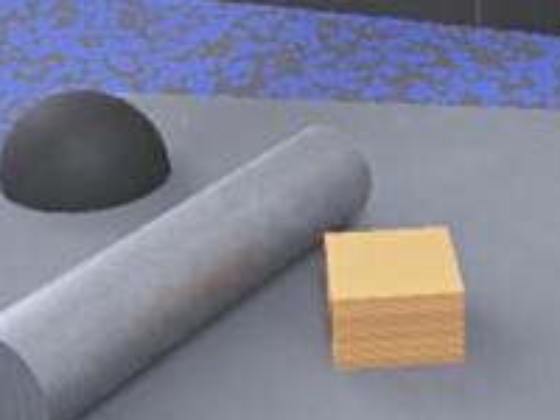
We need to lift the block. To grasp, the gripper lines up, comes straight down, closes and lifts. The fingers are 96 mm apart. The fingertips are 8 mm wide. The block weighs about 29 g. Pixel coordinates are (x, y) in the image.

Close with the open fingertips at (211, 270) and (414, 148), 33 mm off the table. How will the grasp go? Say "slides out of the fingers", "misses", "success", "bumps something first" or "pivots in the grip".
misses
